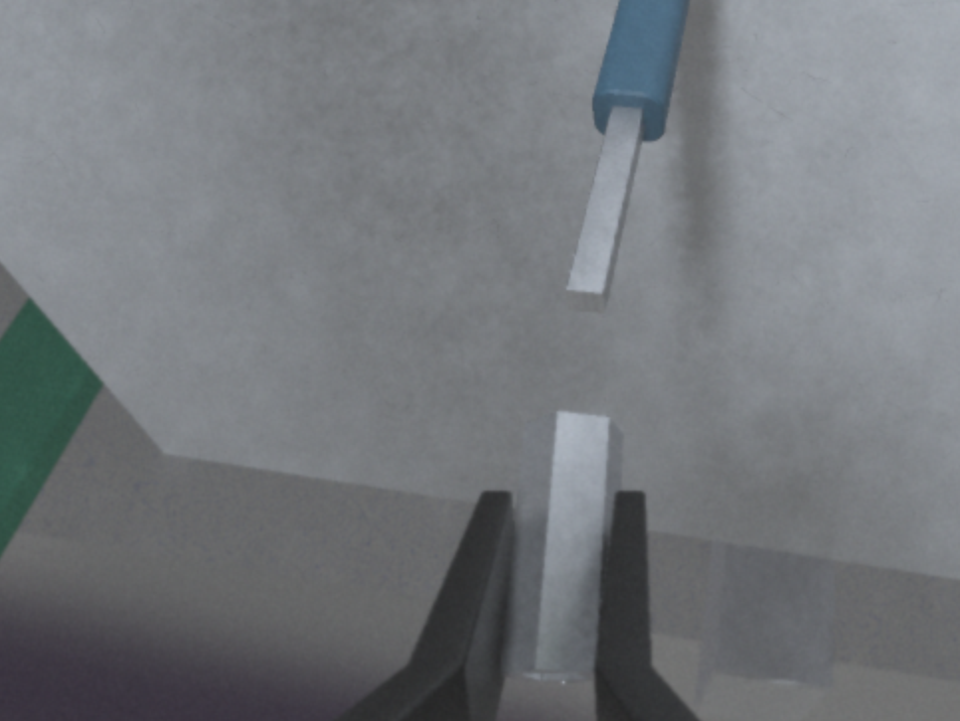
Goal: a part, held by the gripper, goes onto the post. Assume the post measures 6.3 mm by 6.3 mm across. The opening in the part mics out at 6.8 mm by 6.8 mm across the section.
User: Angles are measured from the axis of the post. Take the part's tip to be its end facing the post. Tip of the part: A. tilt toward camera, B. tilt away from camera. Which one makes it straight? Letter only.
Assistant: B
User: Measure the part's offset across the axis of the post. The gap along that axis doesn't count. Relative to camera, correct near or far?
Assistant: Far
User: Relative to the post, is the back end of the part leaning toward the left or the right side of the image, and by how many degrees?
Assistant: Toward the right side, 8 degrees
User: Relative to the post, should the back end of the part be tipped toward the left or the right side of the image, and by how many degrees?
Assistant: Toward the left side, 8 degrees
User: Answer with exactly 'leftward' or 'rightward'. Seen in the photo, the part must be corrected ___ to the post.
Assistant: leftward
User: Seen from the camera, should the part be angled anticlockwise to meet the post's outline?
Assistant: No
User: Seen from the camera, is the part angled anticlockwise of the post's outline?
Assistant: Yes
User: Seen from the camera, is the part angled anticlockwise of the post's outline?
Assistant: Yes
